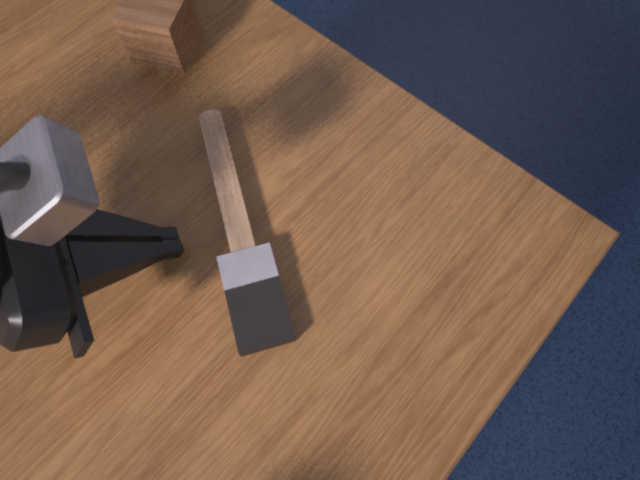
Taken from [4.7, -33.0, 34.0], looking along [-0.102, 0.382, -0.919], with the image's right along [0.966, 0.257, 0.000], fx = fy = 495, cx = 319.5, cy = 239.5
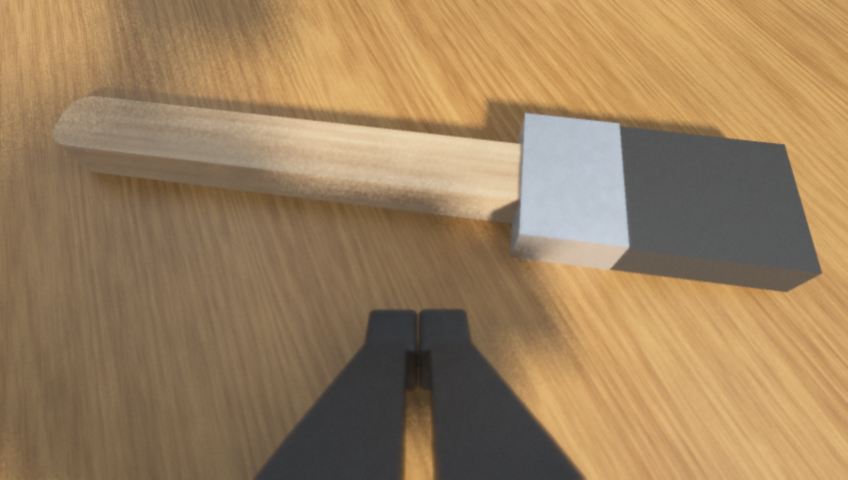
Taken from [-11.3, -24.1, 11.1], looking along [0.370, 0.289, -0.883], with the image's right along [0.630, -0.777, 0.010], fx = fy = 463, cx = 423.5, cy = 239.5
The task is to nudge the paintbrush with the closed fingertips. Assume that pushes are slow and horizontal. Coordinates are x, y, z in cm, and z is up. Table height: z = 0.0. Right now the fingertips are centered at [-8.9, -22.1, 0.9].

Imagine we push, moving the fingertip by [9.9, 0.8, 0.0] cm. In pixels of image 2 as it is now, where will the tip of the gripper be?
[600, 73]

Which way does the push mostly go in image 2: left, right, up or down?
up

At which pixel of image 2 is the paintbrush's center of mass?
[479, 179]

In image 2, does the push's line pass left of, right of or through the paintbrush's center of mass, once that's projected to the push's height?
Right of it

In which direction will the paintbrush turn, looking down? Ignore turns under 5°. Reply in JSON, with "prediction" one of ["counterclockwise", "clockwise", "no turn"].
{"prediction": "counterclockwise"}
